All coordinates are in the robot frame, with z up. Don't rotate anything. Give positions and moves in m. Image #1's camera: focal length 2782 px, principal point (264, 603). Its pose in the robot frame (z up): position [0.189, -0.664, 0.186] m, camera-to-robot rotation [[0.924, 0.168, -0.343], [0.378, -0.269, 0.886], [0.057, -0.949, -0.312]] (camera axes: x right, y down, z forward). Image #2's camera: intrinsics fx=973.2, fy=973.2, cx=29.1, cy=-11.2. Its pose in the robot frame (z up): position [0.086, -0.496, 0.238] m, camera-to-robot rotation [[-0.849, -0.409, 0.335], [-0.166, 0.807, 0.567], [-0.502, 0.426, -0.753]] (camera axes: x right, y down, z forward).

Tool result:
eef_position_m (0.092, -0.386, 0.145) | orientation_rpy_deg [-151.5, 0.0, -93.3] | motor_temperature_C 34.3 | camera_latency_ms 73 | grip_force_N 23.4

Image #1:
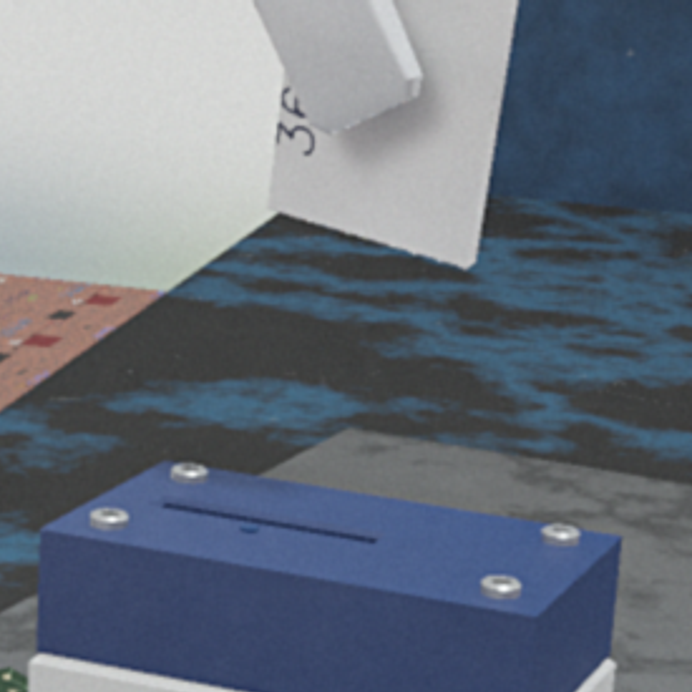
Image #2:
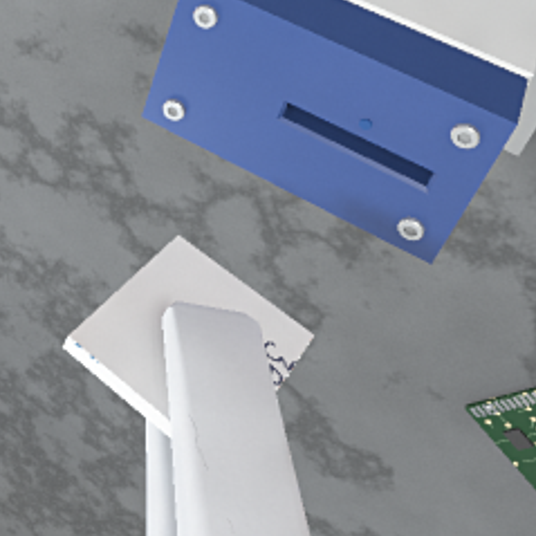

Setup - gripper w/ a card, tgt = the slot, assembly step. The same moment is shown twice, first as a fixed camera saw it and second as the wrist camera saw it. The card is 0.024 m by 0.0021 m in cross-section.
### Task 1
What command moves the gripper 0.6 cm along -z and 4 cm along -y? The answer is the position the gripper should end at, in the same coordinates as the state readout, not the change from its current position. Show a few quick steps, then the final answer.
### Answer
Now at (0.092, -0.386, 0.145)
Move by (0.000, -0.040, -0.006)
x: 0.092 + 0.000 = 0.092
y: -0.386 - 0.040 = -0.426
z: 0.145 - 0.006 = 0.139
Answer: (0.092, -0.426, 0.139)

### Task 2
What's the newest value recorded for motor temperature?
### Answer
34.3 C

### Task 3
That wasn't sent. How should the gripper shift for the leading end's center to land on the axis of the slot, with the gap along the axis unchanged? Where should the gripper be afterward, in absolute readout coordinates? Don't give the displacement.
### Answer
(0.086, -0.396, 0.145)
